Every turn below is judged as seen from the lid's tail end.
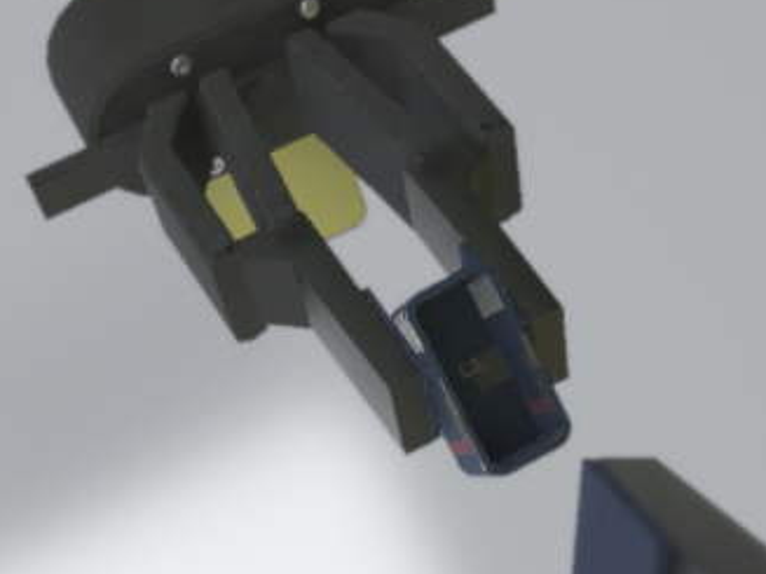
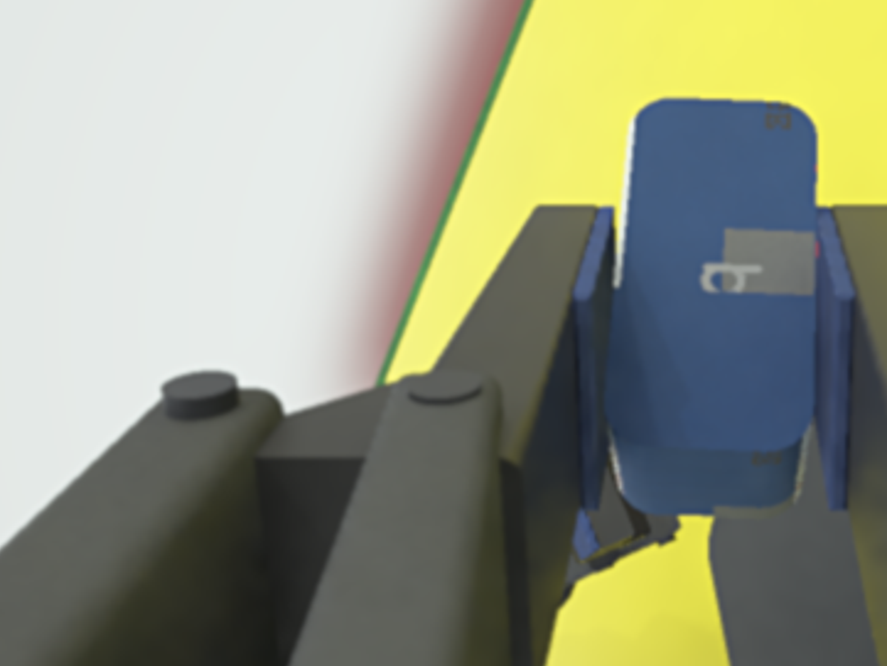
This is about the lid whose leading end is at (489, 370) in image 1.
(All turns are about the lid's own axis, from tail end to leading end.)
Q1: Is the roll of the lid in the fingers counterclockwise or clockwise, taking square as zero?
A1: Clockwise
